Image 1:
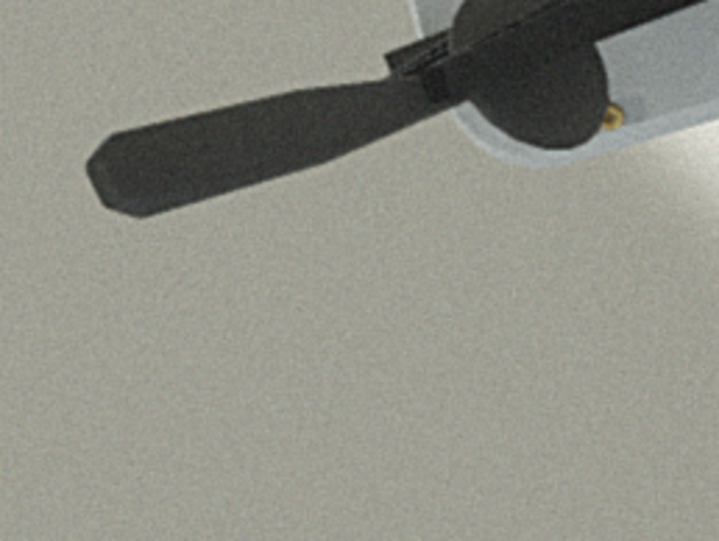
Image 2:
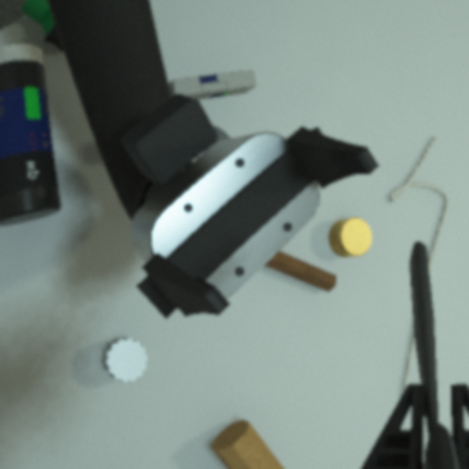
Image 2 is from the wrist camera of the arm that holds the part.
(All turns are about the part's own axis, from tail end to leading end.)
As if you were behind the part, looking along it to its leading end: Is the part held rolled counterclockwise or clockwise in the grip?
Clockwise

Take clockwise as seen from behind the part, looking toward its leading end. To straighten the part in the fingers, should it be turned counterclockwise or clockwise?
Counterclockwise

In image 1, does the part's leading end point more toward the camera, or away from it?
Toward

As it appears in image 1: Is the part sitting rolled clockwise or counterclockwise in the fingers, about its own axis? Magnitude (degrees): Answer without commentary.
12 deg counterclockwise
